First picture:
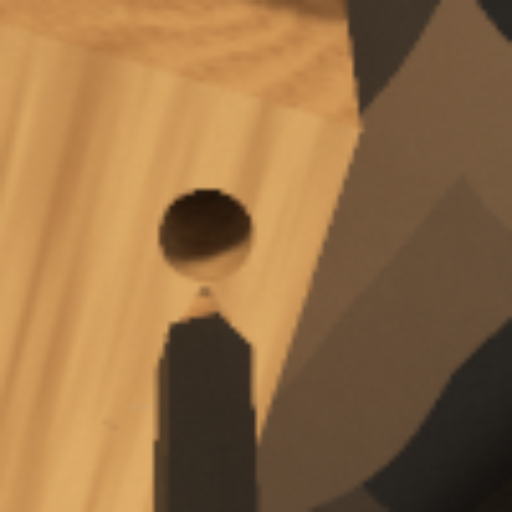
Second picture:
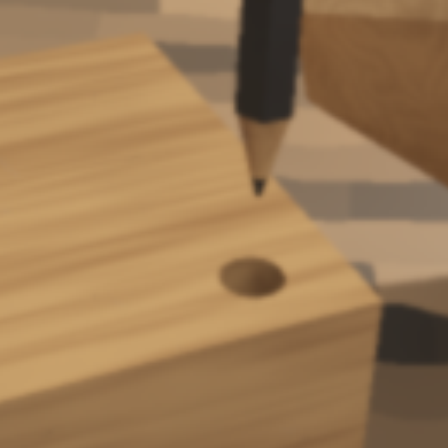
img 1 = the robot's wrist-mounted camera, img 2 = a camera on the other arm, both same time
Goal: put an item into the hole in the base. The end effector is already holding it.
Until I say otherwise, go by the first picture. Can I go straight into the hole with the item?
Yes. It's lined up and straight, so guide it straight in.
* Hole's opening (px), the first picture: (206, 235)
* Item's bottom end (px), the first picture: (204, 292)
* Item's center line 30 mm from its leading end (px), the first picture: (204, 479)
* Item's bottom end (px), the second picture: (258, 195)
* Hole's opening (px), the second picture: (252, 277)
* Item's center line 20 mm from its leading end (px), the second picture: (270, 33)
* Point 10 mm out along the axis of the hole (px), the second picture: (257, 204)
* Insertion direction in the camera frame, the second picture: [-0.03, 0.84, 0.53]
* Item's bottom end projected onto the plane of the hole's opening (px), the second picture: (252, 276)
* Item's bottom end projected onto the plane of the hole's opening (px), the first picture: (204, 234)
